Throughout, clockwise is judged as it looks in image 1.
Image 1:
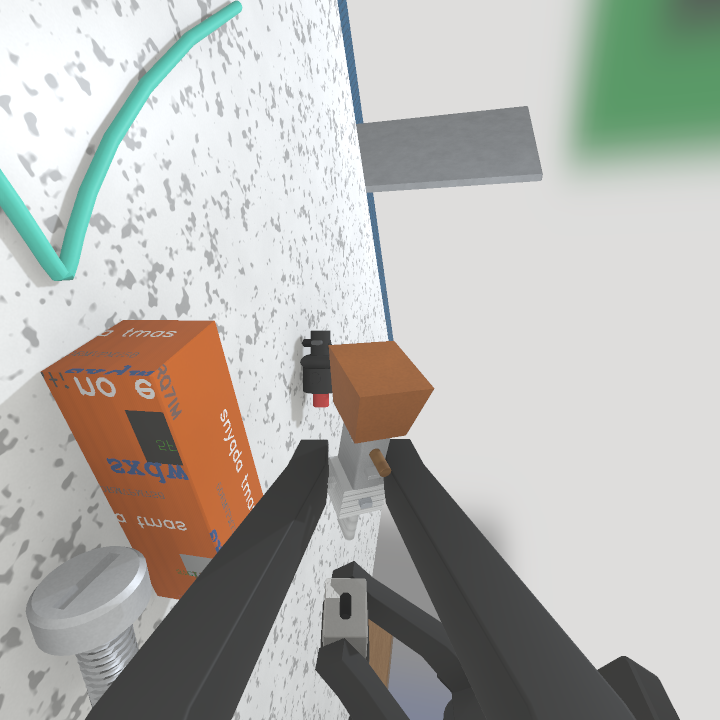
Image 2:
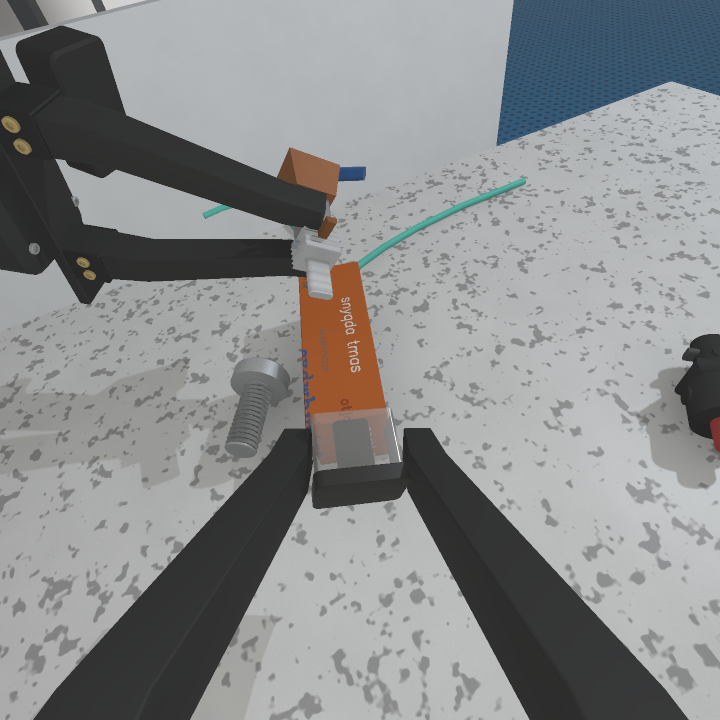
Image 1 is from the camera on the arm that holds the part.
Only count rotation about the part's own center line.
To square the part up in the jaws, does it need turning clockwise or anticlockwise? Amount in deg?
20.6° clockwise
